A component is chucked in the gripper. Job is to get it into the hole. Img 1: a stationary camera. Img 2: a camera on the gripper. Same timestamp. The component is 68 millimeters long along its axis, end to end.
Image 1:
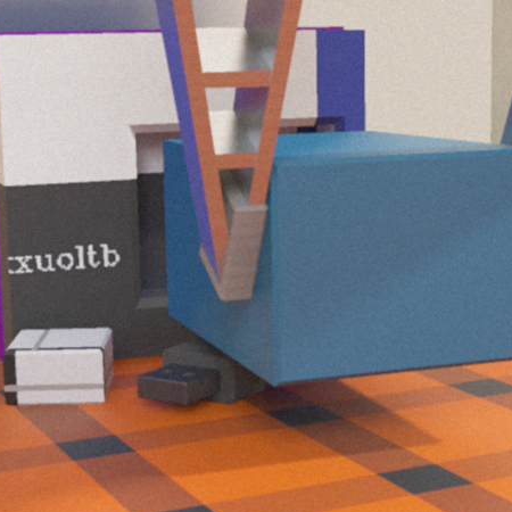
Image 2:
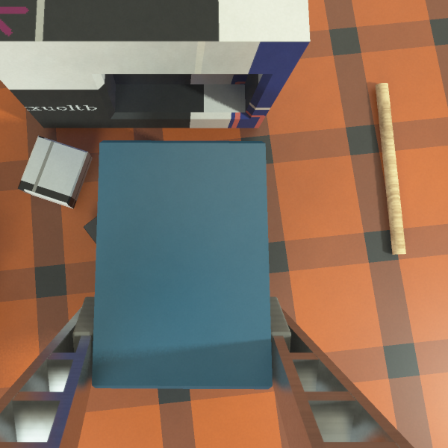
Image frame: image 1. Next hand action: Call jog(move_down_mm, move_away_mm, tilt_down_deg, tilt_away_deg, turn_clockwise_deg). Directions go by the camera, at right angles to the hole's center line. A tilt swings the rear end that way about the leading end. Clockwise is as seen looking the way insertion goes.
jog(0.0, -0.1, 0, 0, 0)
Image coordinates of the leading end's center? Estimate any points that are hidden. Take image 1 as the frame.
(270, 220)
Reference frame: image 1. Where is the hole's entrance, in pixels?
(241, 211)
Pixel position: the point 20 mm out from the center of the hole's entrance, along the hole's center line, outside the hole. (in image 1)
(271, 220)
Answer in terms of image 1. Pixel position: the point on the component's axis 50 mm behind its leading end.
(364, 251)
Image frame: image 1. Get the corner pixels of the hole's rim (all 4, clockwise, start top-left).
(137, 133), (337, 124), (339, 283), (143, 299)
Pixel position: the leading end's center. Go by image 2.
(181, 155)
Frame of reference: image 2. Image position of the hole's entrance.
(181, 99)
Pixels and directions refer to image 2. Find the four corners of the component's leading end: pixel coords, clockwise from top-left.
(103, 140), (261, 141), (243, 167), (117, 166)
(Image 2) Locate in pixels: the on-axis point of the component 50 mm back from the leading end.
(181, 314)
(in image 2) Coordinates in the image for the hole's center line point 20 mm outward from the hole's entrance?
(181, 158)
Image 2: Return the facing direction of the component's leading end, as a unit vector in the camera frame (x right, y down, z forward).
[0.00, -0.99, 0.17]
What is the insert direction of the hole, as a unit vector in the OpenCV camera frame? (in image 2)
[0.00, -0.99, 0.17]
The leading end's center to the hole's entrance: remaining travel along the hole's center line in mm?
18.9 mm
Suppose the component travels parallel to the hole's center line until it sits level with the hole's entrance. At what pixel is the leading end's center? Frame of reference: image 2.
(181, 99)
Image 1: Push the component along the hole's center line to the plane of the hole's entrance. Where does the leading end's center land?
(242, 211)
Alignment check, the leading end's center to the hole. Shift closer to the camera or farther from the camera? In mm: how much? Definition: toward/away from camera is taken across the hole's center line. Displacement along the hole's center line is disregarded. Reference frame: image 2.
Closer, 0.1 mm
